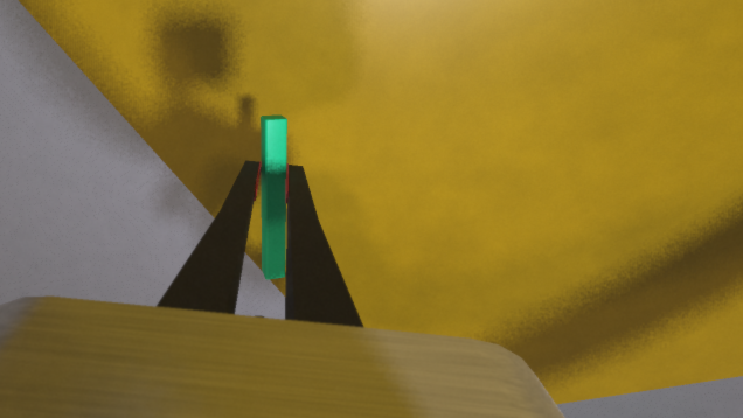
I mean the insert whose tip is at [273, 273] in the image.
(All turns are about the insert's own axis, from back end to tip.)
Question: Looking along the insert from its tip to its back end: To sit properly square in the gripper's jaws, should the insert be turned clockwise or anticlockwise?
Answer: Anticlockwise
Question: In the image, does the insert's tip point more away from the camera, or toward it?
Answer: Away
